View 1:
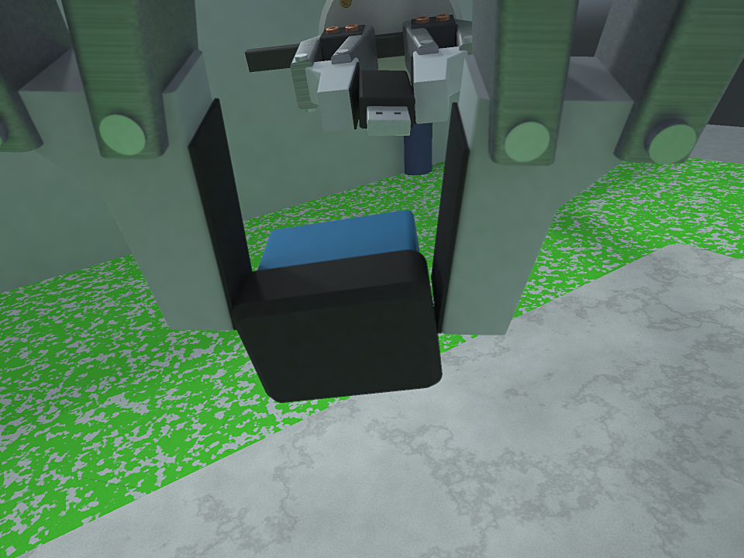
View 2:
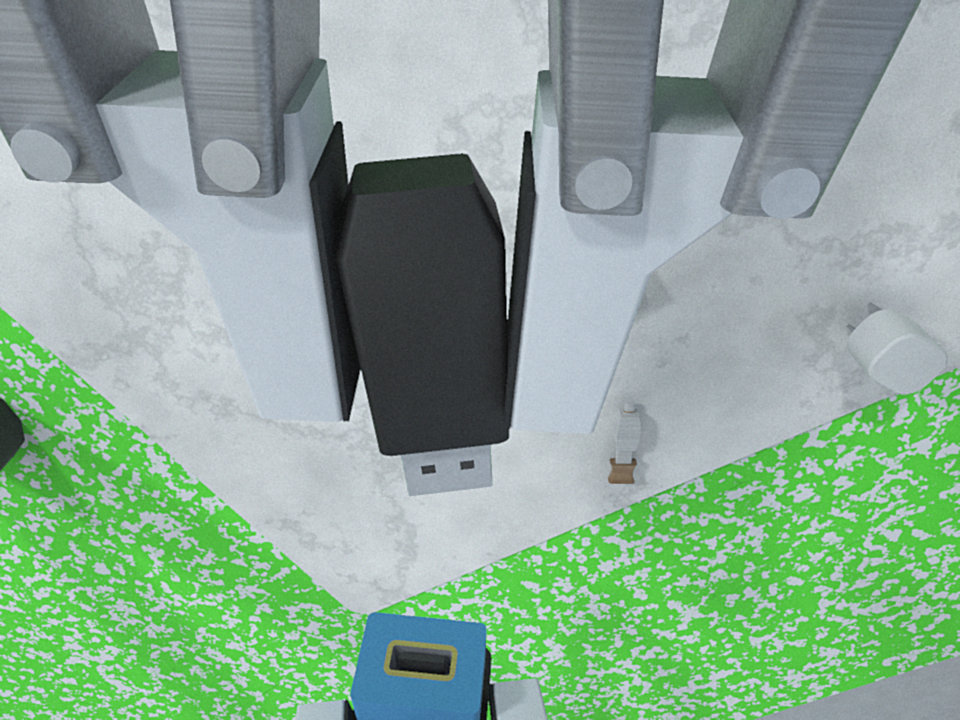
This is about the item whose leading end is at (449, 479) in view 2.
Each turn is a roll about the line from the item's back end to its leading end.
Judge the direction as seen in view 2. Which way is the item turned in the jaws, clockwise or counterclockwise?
Counterclockwise

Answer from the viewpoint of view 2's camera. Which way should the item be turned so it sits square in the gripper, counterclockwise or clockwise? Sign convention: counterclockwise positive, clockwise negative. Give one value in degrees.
-8

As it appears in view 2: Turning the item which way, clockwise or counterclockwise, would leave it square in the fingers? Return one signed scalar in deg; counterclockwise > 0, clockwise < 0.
-8
